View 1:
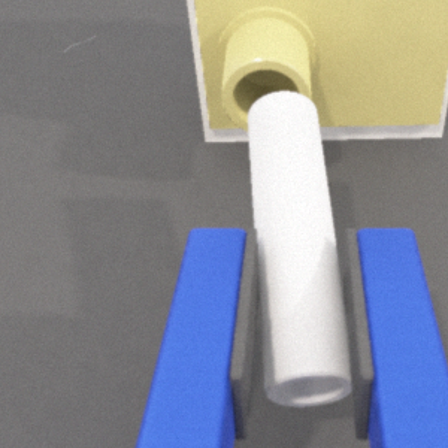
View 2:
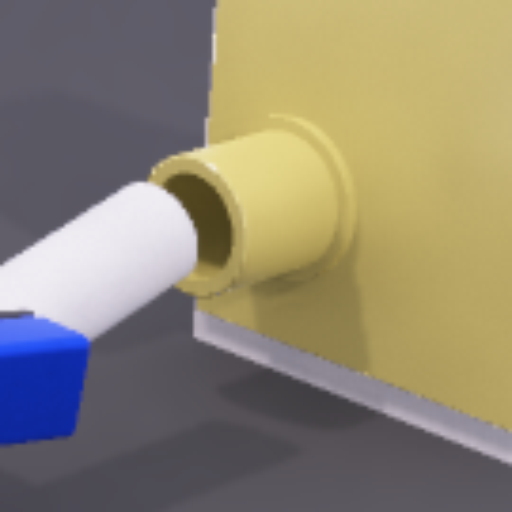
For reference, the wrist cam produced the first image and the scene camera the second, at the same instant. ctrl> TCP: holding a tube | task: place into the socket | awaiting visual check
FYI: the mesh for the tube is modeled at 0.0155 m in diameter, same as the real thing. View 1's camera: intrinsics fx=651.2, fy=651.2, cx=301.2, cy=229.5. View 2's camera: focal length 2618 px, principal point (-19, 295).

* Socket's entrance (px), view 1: (266, 99)
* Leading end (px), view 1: (282, 117)
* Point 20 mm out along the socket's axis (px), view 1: (265, 149)
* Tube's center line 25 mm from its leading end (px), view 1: (291, 207)
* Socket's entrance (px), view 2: (191, 227)
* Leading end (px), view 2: (155, 232)
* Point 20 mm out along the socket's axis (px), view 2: (96, 255)
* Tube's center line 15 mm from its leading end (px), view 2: (88, 276)
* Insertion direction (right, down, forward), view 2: [0.73, -0.22, 0.65]
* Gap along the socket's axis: 12 mm
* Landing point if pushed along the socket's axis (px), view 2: (212, 215)
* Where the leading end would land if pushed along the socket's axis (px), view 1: (282, 88)

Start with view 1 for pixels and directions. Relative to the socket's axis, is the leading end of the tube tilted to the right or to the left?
Left

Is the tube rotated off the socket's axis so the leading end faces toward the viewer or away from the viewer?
Toward

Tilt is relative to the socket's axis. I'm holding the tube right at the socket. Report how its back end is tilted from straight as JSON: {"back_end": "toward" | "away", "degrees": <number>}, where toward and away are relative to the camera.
{"back_end": "away", "degrees": 12}

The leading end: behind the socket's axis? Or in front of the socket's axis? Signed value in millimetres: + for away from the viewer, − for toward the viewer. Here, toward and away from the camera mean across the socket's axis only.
-3
